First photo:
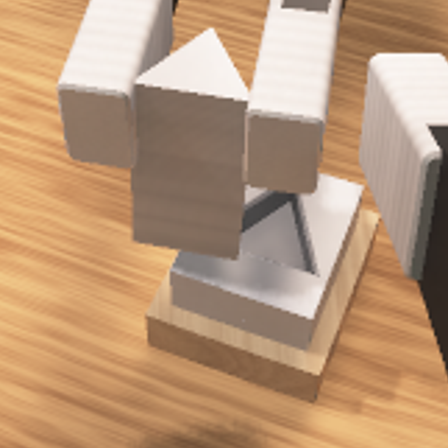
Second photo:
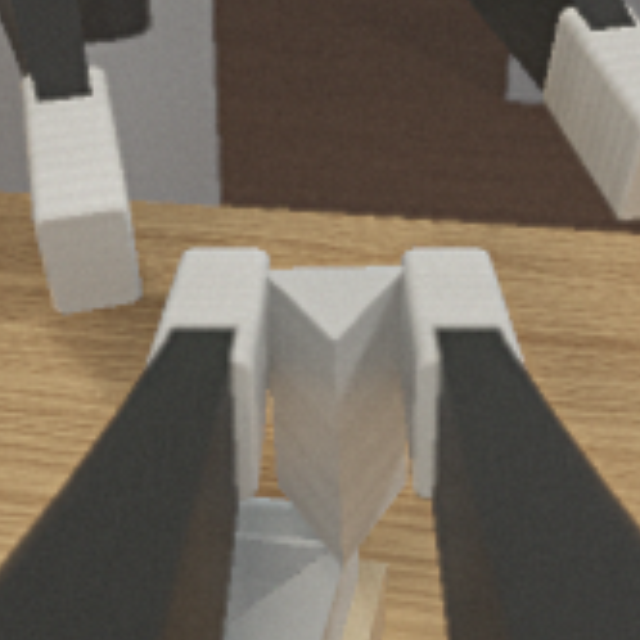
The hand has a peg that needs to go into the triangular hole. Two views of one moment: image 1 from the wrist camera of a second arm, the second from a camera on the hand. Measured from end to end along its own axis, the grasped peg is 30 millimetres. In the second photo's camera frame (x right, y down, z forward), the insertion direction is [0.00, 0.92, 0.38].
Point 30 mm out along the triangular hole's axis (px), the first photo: (278, 94)
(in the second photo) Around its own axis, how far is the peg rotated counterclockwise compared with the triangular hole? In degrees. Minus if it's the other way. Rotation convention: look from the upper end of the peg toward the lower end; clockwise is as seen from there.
11
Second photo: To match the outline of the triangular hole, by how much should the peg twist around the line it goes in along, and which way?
Clockwise, 11°.
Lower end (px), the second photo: (342, 510)
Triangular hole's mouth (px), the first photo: (270, 227)
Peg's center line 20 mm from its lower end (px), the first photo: (196, 129)
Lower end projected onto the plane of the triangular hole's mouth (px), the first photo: (191, 242)
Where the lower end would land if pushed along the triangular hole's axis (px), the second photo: (342, 537)
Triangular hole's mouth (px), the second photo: (244, 563)
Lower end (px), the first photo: (190, 228)
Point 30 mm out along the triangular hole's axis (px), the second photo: (235, 329)
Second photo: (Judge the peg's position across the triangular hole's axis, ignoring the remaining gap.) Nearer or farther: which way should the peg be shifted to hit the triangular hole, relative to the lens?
Nearer
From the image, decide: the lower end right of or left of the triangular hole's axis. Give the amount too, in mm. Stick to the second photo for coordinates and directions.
11.4 mm right
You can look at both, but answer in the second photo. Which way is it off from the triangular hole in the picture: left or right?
Right
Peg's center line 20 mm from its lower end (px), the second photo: (337, 372)
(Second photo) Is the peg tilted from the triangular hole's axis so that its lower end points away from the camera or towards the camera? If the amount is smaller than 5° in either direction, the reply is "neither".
Away
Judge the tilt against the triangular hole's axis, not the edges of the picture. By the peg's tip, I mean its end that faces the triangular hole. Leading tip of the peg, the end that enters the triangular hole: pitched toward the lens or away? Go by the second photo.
Away
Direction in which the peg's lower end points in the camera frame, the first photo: [0.01, 0.78, 0.62]
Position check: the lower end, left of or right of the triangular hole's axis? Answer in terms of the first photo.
Left
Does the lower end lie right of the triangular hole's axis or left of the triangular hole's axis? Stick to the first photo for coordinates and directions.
Left
